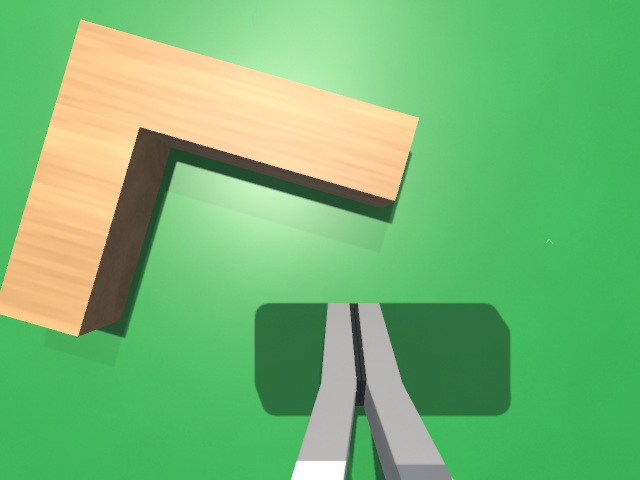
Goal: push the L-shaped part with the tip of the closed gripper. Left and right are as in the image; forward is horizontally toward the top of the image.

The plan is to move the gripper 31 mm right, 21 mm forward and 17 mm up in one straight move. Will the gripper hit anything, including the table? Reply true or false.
false

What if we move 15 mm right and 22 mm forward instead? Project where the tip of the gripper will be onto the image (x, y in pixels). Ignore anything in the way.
(404, 238)

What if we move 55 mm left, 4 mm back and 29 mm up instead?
(108, 359)
